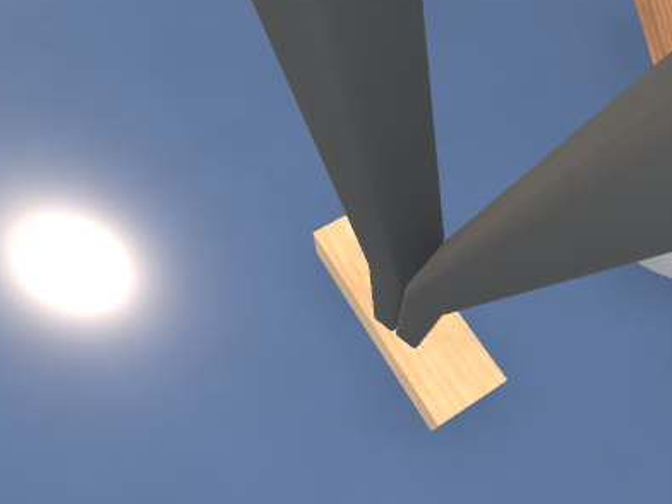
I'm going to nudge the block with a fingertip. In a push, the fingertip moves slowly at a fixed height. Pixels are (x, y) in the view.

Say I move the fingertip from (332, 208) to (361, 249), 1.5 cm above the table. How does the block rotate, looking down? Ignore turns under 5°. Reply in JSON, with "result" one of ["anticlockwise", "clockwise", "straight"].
{"result": "straight"}
